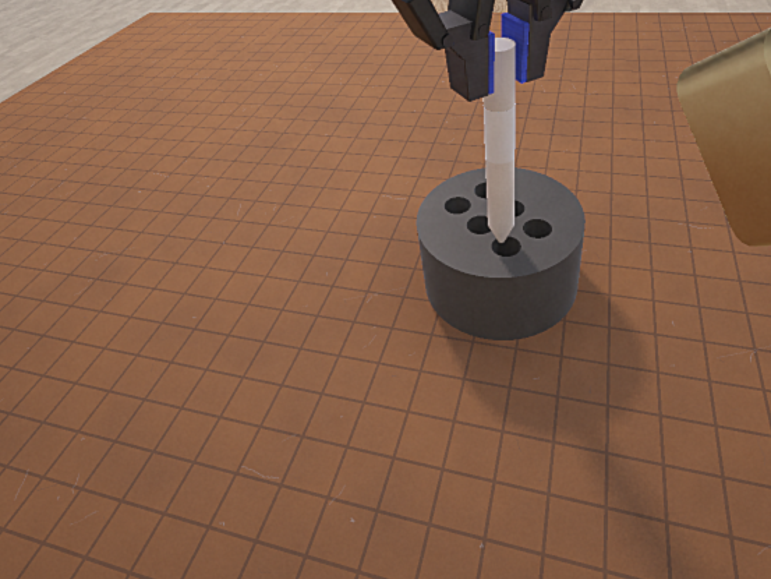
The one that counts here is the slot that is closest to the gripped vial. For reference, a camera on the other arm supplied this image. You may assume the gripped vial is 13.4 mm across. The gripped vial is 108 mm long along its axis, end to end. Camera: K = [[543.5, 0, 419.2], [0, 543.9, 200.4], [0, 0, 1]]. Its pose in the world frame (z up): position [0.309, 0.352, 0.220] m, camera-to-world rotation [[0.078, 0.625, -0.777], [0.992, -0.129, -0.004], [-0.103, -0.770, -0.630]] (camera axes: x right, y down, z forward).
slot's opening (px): (506, 246)
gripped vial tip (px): (501, 240)
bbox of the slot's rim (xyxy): [491, 236, 521, 256]
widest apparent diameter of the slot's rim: 30 px
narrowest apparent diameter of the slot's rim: 21 px
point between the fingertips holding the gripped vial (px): (497, 82)
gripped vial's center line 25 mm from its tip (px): (500, 203)
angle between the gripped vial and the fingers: 2 degrees
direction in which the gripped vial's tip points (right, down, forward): [0.11, 0.77, 0.62]
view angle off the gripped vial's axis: 47 degrees
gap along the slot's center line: 0 mm
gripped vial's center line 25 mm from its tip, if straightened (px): (500, 203)
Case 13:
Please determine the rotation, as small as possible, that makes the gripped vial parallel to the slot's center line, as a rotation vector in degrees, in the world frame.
[0, 0, 0]
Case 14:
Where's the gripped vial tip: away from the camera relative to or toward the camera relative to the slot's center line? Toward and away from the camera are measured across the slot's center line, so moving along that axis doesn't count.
away
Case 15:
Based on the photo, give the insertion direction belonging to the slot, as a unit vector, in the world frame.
[0.00, 0.00, -1.00]
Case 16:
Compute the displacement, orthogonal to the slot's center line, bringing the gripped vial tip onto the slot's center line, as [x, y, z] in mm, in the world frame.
[4.5, 1.6, 0.0]
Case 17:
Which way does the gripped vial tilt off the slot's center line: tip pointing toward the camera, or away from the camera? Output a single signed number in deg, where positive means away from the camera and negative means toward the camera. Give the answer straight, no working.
0
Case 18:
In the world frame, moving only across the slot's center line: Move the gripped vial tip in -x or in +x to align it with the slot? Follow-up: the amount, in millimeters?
5 mm +x
